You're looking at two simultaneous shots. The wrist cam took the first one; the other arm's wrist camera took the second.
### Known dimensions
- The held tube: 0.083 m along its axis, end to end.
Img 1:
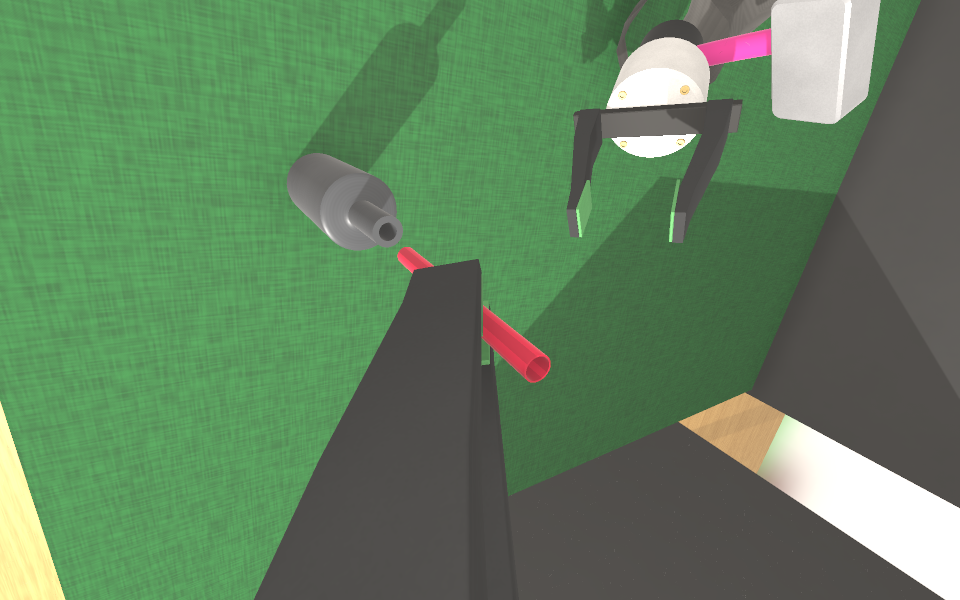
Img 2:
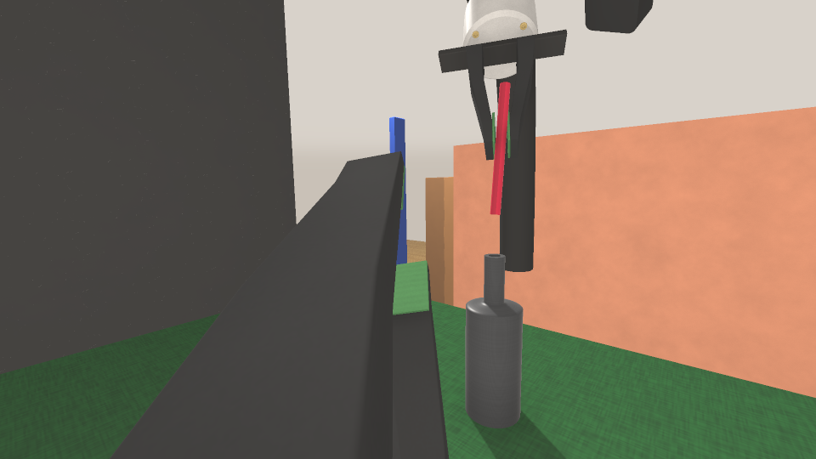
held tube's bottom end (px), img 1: (406, 255)
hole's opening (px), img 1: (388, 231)
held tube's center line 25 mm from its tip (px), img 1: (432, 277)
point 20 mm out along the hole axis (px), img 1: (408, 245)
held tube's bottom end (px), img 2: (495, 214)
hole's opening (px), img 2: (494, 255)
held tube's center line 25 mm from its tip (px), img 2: (498, 176)
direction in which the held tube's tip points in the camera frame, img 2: [-0.06, 1.00, 0.06]
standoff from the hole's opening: 26 mm
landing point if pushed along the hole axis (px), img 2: (494, 254)
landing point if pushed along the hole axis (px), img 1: (379, 236)
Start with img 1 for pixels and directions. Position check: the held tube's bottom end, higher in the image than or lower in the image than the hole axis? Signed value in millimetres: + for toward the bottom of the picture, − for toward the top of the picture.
+1
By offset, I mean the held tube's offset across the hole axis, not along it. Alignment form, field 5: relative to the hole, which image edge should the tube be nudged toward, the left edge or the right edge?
Right edge
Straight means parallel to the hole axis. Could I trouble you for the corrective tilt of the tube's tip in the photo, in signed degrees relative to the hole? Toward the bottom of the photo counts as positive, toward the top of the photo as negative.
-2.1°
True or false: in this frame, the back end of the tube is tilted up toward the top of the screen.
True
